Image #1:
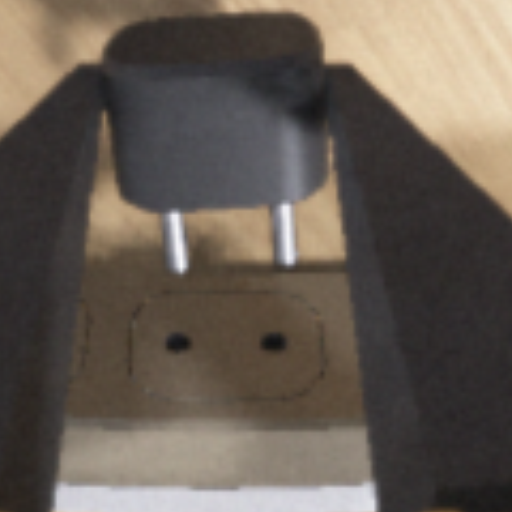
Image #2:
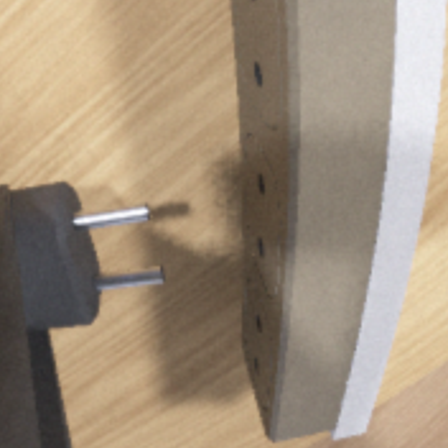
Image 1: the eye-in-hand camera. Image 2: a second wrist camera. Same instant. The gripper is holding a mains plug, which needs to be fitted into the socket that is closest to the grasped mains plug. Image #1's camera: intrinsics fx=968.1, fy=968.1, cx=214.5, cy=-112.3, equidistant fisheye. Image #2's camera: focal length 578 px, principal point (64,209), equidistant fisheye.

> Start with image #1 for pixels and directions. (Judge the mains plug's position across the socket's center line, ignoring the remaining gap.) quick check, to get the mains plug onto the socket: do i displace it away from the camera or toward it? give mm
away from the camera, 5 mm
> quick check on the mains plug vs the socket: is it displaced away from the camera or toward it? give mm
toward the camera, 5 mm
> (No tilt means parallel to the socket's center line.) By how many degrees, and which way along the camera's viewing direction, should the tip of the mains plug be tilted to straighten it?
7° away from the camera
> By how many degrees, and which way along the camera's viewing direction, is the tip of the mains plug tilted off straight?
7° toward the camera
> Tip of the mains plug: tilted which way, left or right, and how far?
5° to the right
